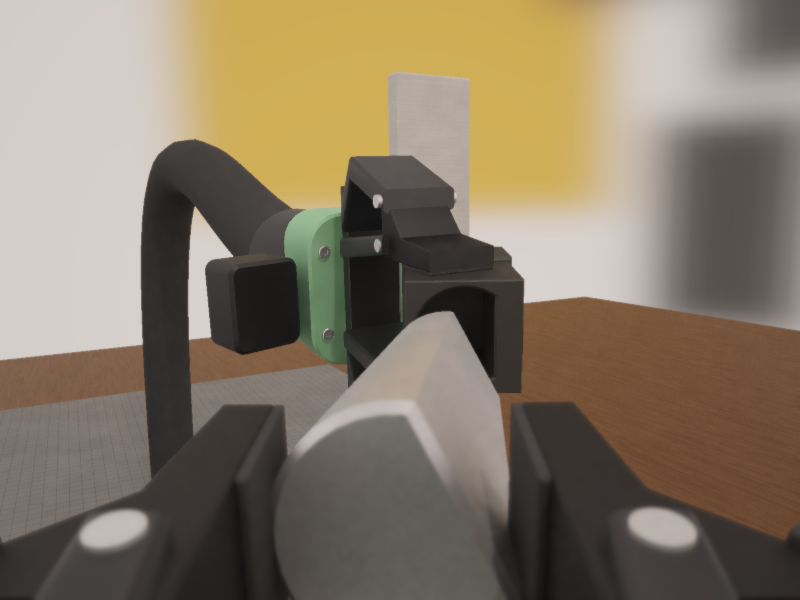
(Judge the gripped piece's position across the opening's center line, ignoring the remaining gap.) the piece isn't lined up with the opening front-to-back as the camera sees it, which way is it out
forward, toward the camera
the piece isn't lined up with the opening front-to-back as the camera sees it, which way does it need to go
back, away from the camera
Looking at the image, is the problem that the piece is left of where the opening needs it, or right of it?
It's left of it.
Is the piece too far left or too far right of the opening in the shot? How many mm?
Left, 7 mm
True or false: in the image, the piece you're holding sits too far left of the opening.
True
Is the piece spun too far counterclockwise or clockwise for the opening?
Counterclockwise
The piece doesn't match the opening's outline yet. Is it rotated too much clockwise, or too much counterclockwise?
It's rotated too much counterclockwise.
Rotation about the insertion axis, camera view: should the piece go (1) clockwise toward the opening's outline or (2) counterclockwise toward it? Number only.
1
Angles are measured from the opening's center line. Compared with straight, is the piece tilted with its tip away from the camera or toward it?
It's tilted with its tip away from the camera.
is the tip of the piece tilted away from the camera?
yes
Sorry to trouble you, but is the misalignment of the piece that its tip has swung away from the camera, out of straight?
Yes
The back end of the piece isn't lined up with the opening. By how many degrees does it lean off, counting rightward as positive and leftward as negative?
-4.3°
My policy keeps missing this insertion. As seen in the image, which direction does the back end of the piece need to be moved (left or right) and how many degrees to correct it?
Right, 4.3 degrees
